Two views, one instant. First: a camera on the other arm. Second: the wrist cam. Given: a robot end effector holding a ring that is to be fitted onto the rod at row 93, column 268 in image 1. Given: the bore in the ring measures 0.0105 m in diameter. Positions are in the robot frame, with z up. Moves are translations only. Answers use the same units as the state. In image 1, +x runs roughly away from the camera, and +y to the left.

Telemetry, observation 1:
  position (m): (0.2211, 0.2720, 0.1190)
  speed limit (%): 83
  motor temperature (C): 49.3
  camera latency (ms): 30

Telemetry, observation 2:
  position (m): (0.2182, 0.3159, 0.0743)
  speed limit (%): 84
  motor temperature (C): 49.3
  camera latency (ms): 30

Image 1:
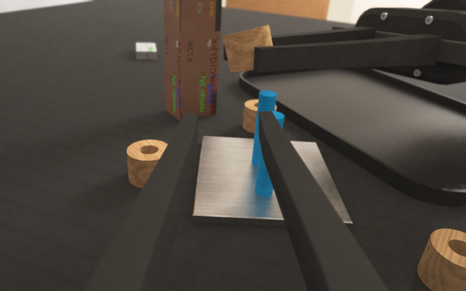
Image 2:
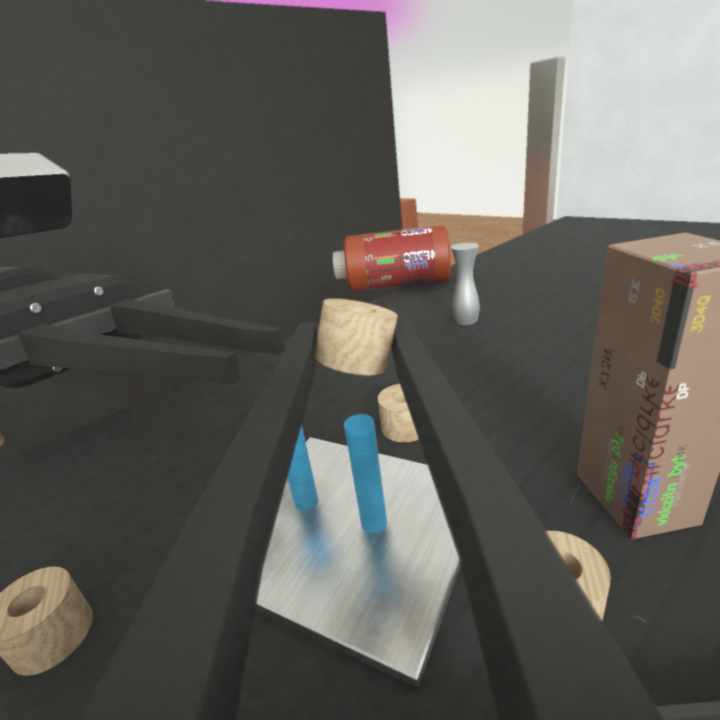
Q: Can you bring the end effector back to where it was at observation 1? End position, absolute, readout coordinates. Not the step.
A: (0.2211, 0.2720, 0.1190)
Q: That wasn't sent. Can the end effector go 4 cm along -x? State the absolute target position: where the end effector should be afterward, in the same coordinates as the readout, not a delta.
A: (0.1782, 0.3159, 0.0743)
